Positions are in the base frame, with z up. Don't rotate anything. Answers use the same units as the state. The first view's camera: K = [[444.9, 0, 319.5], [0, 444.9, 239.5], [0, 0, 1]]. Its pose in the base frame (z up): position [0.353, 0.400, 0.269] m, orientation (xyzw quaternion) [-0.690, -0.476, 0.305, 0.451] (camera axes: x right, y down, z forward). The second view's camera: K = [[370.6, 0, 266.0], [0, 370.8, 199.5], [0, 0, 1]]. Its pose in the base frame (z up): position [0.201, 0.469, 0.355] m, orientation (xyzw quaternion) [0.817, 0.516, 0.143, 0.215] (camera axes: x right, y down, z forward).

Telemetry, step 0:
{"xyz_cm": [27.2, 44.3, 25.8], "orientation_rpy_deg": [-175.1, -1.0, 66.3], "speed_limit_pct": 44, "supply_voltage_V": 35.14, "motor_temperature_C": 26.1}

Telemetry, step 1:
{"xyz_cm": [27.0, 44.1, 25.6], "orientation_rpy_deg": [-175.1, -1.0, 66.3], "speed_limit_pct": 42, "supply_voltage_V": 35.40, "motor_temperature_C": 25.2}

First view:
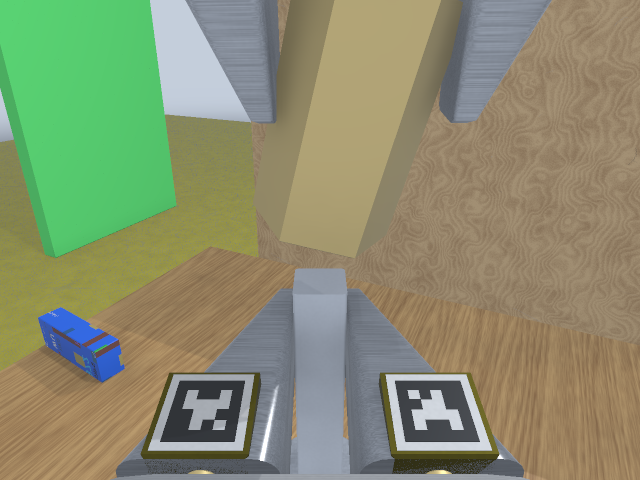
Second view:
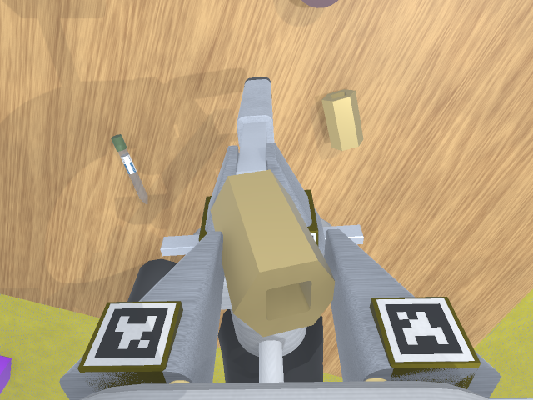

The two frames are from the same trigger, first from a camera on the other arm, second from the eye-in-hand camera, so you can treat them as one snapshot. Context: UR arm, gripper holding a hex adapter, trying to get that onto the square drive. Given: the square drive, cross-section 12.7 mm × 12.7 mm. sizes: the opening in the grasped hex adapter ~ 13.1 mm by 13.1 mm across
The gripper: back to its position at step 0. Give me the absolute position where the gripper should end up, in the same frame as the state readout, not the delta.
[27.2, 44.3, 25.8]

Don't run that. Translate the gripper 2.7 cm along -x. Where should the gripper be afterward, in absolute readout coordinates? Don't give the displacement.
[24.3, 44.1, 25.6]
